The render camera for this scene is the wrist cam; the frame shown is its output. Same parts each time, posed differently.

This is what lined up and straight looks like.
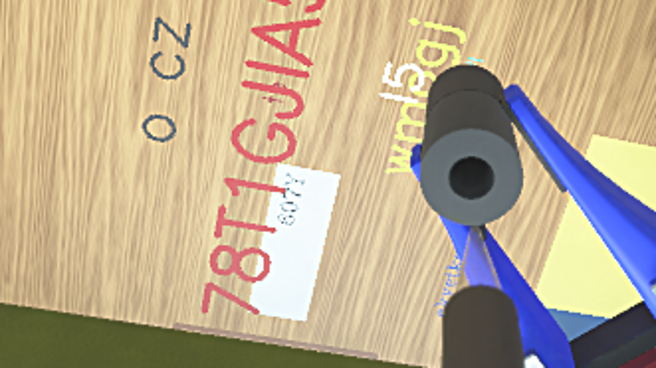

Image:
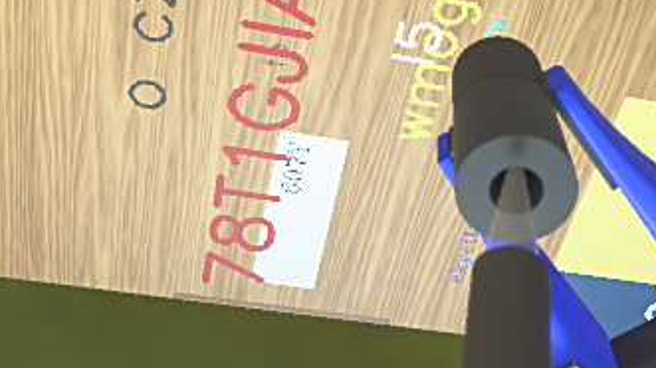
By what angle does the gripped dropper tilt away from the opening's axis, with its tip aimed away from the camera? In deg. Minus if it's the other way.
-7

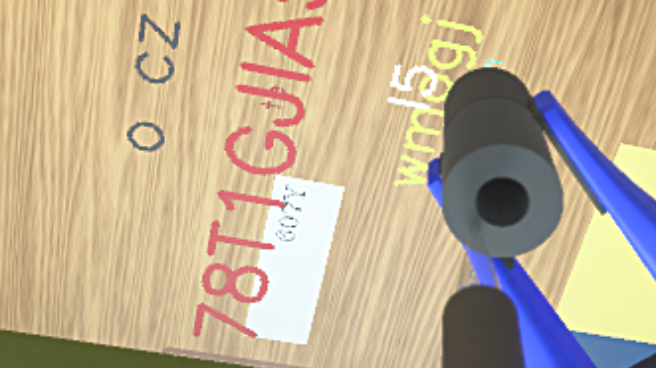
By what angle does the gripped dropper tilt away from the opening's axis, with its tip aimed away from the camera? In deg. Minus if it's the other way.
0

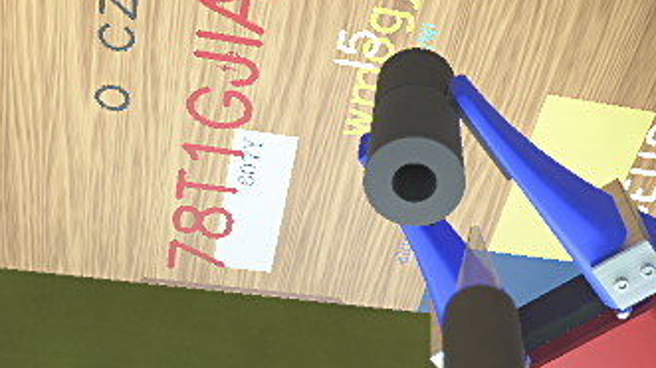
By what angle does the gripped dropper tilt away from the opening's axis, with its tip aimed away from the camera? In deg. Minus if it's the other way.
7

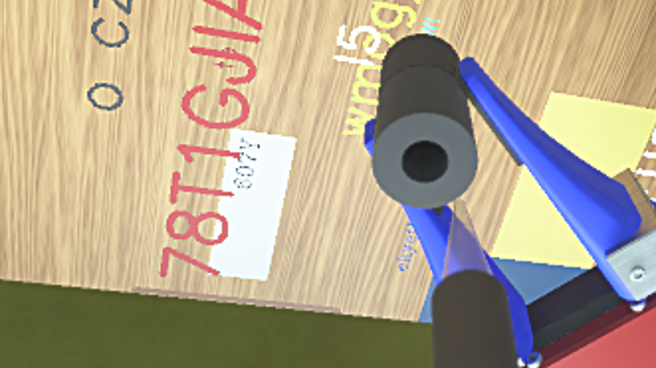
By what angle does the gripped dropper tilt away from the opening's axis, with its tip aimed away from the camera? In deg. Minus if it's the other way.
0

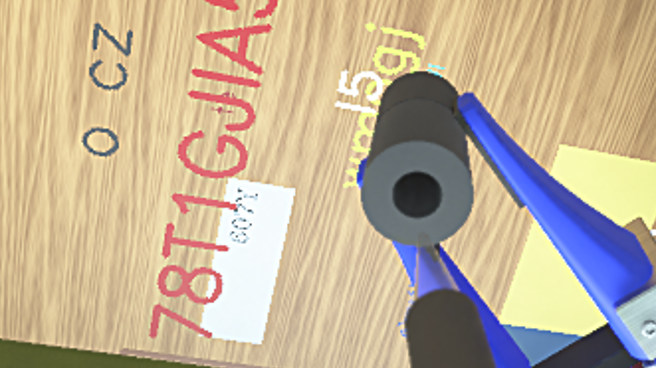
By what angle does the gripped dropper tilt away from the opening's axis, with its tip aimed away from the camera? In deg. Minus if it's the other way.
1

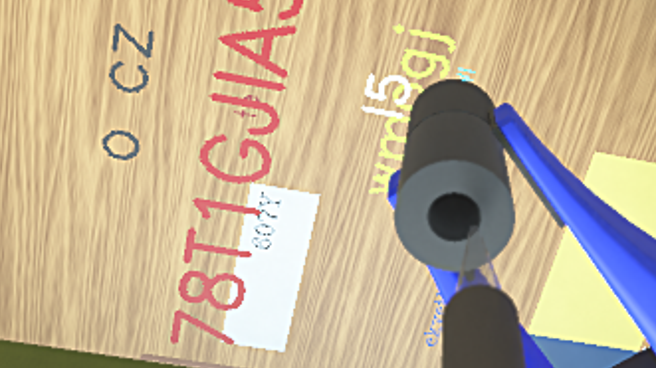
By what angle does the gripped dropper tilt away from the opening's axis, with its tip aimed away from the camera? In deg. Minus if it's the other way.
0

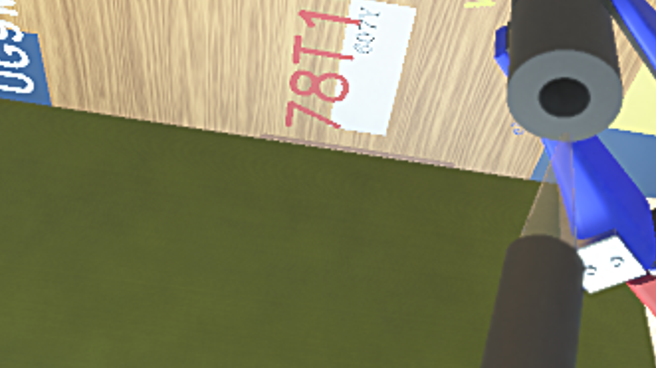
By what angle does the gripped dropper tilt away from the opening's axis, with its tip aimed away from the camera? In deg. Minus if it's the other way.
0
